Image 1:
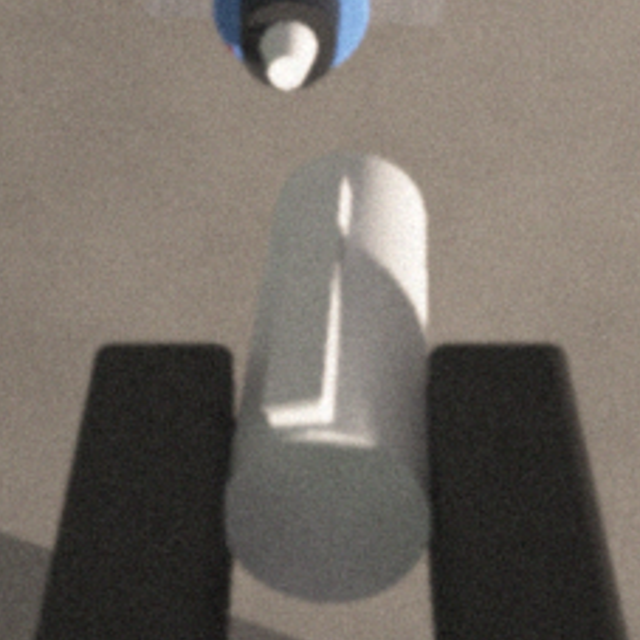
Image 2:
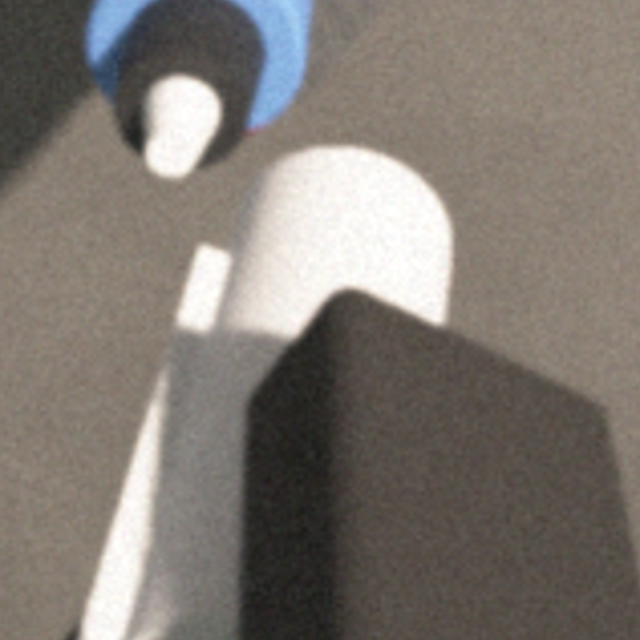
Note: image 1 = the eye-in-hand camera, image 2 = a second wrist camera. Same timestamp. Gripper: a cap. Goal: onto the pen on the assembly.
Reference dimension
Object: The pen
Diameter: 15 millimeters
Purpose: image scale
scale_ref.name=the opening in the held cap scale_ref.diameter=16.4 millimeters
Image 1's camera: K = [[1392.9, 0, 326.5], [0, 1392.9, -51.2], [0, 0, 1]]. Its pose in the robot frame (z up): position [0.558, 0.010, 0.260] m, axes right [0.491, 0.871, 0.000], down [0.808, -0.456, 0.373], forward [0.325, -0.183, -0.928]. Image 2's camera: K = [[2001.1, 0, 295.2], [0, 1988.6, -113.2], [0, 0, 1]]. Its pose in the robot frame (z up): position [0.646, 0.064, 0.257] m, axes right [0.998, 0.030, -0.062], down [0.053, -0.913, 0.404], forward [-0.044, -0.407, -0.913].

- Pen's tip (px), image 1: (286, 73)
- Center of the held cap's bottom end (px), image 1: (349, 217)
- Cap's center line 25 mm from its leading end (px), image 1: (340, 331)
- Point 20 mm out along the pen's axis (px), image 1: (282, 150)
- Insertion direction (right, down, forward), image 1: [0.00, -0.37, 0.93]
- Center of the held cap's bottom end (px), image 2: (342, 237)
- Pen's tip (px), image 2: (171, 155)
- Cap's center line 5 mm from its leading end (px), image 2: (336, 271)
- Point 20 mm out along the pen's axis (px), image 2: (143, 278)
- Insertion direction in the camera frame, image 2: [0.06, -0.40, 0.91]
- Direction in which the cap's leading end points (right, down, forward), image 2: [0.14, -0.42, 0.90]
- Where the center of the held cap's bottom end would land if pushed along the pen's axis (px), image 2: (347, 166)
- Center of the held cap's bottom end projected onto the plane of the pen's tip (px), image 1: (347, 168)
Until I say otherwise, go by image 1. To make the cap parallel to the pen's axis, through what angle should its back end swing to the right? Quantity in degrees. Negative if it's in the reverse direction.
3
